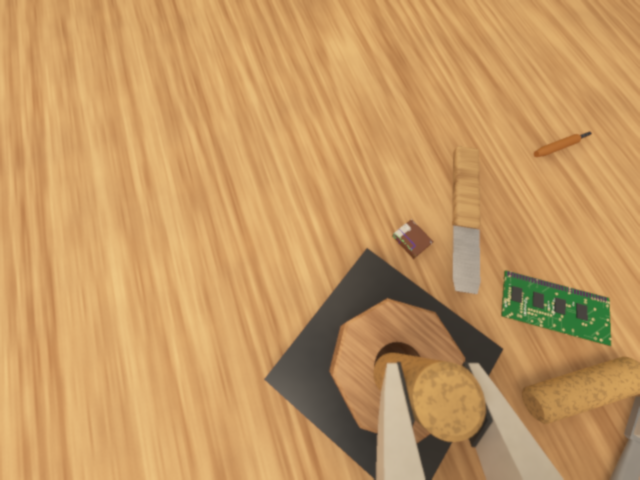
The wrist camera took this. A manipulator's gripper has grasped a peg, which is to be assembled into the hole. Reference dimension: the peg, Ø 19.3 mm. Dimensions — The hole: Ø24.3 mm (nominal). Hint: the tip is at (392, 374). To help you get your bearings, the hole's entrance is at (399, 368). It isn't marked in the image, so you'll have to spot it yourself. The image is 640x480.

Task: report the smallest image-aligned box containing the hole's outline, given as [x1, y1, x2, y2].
[374, 341, 424, 396]
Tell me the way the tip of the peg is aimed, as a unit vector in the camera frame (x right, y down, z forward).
[0.00, 0.31, 0.95]
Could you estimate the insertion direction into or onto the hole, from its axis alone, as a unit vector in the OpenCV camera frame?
[-0.03, 0.33, 0.94]
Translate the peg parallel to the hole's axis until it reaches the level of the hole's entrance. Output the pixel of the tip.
(392, 374)
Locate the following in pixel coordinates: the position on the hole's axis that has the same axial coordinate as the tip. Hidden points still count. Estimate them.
(399, 368)
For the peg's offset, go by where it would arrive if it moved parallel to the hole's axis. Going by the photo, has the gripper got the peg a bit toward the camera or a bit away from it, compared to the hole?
A bit toward the camera, 2.6 mm.
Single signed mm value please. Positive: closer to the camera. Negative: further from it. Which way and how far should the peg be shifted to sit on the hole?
-2.6
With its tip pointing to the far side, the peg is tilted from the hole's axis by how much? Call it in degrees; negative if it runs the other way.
1.5
